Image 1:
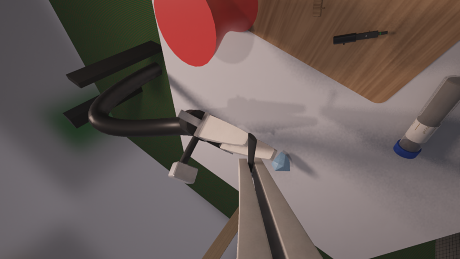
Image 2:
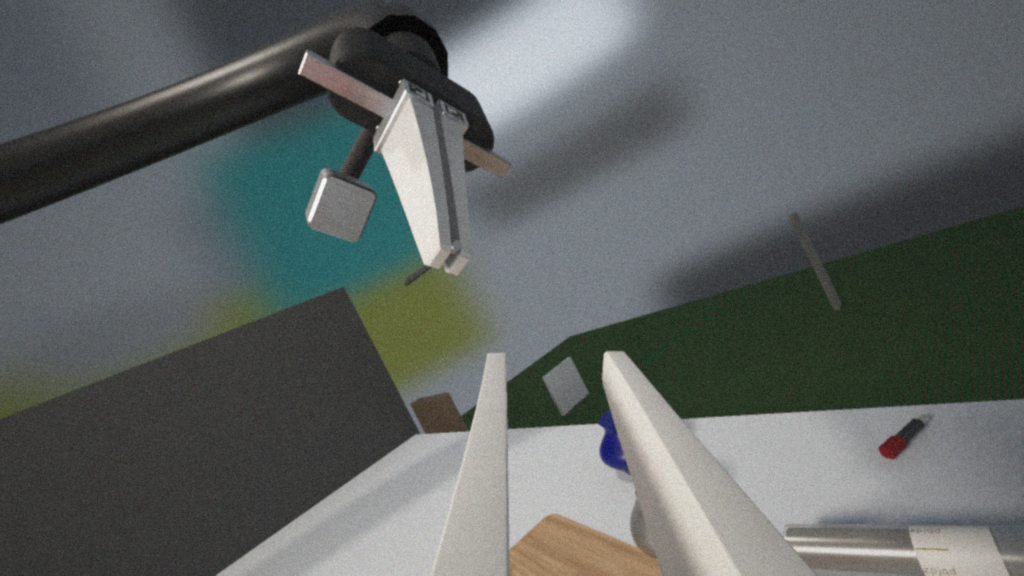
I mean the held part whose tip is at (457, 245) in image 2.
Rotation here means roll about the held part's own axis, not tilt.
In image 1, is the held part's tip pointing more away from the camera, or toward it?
Away
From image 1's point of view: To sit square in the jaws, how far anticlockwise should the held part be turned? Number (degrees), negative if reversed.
-27
